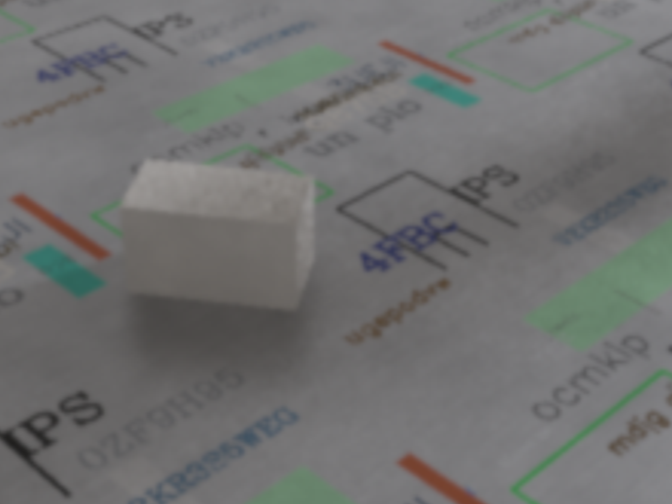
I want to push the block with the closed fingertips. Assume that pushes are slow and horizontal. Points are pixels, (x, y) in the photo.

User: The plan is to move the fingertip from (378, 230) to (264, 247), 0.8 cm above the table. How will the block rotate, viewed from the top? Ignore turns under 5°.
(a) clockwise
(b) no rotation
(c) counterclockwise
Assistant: b
